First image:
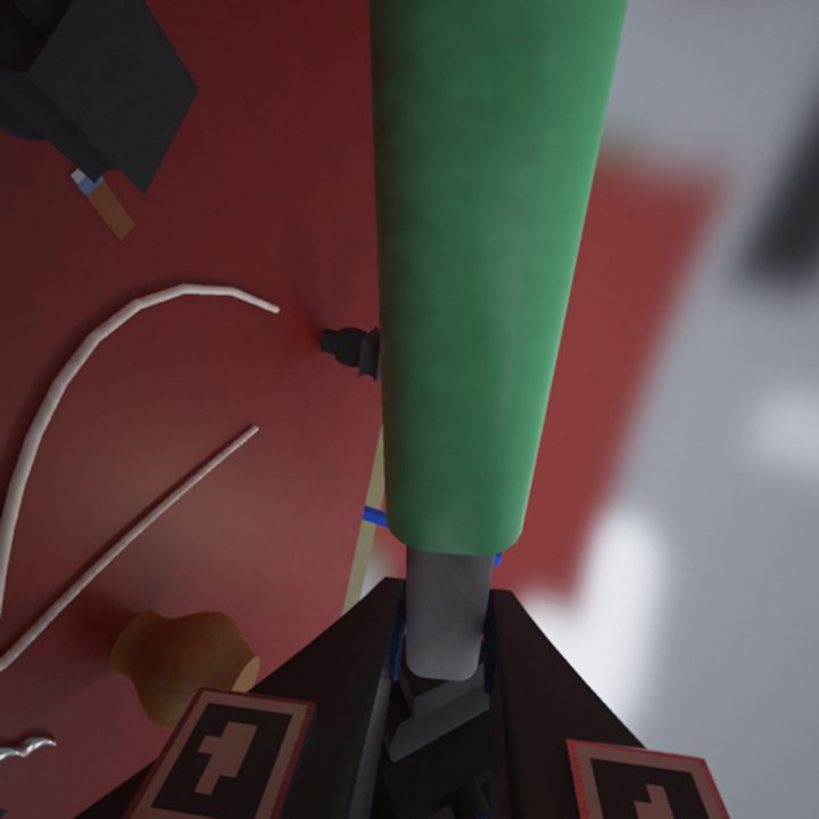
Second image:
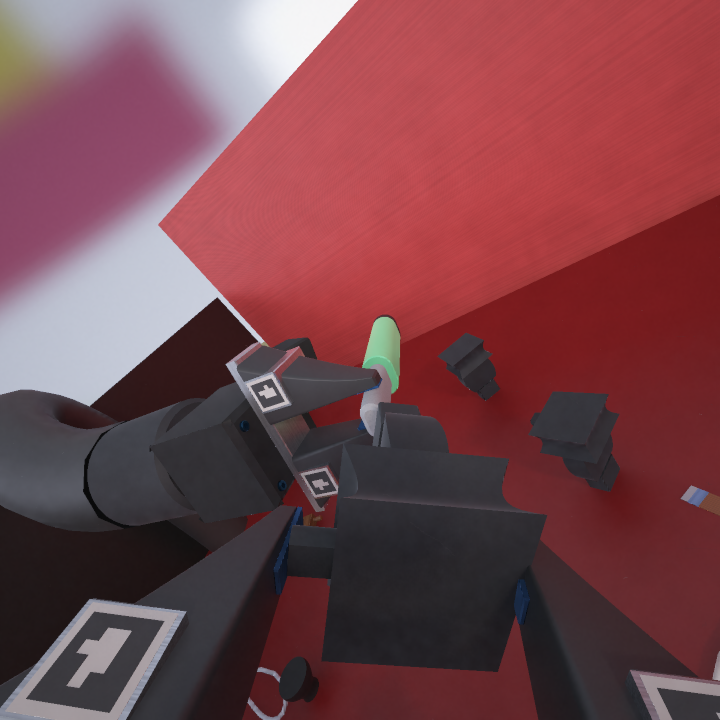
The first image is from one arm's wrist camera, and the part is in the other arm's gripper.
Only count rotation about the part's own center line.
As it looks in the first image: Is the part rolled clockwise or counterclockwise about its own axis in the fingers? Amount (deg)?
6° counterclockwise

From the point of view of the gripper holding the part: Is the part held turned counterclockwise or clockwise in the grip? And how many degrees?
6° clockwise

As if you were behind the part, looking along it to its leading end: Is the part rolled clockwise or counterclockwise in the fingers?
Clockwise

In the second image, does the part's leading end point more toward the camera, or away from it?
Away

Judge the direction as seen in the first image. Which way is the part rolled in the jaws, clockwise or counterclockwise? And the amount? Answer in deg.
6° counterclockwise
